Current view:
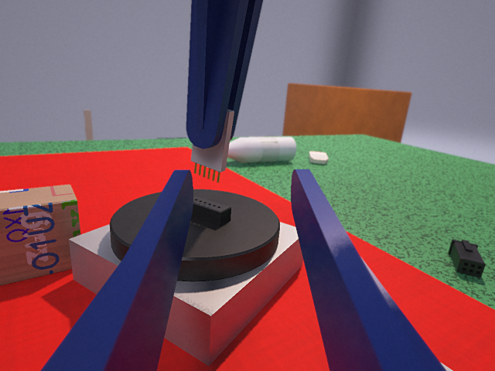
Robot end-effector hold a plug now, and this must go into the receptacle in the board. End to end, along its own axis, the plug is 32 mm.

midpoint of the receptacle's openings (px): [207, 203]
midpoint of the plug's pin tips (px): [206, 177]
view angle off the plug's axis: 68°
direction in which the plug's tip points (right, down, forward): [-0.17, 0.91, 0.38]
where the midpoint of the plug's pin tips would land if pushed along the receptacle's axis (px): [205, 198]
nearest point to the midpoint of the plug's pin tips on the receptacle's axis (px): [208, 182]
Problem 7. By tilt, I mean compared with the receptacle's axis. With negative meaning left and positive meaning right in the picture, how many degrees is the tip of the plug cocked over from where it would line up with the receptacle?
-5°
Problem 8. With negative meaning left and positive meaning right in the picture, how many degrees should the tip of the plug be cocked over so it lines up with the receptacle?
5°
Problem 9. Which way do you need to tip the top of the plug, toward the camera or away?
away
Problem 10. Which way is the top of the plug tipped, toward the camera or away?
toward
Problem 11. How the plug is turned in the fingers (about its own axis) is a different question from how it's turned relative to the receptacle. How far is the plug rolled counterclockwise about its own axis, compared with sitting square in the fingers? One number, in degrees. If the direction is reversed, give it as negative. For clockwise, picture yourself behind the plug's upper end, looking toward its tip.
2
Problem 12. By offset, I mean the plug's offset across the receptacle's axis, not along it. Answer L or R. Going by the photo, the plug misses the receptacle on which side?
L
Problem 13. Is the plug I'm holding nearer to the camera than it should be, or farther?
It's farther than it should be.
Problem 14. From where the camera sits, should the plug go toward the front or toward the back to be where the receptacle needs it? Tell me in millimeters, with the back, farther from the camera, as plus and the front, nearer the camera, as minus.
-6 mm
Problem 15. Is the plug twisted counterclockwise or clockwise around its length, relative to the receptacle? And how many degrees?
2° counterclockwise
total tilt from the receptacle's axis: 7°
